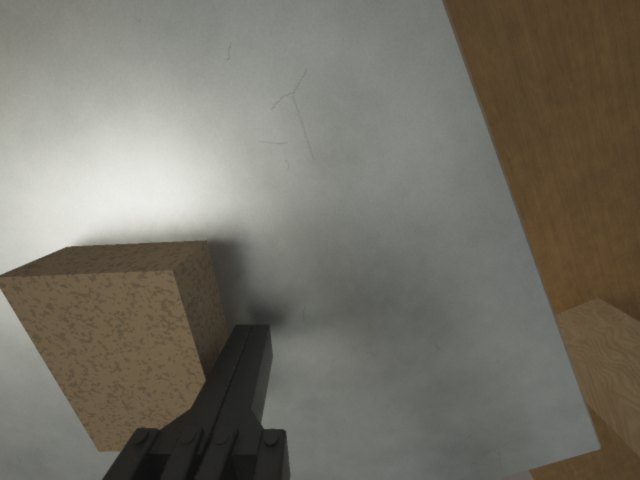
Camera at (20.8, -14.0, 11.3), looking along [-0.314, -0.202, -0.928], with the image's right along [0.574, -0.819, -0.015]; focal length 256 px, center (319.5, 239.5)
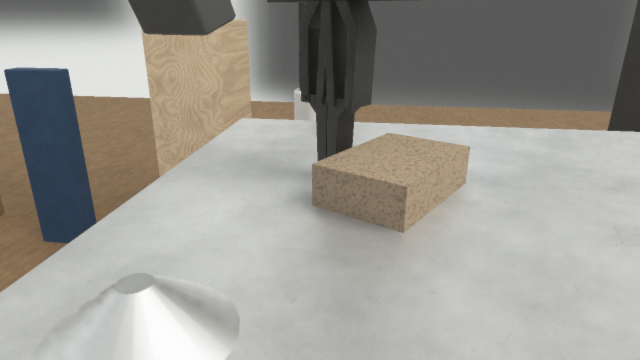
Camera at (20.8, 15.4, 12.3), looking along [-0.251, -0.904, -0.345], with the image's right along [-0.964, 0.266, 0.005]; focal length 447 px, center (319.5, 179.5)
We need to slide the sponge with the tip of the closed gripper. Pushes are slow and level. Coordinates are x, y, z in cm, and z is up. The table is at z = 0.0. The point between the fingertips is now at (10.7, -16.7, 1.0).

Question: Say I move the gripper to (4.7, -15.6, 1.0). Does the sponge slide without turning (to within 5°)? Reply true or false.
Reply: false

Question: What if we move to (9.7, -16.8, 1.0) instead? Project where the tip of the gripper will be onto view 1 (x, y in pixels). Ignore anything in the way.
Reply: (247, 353)
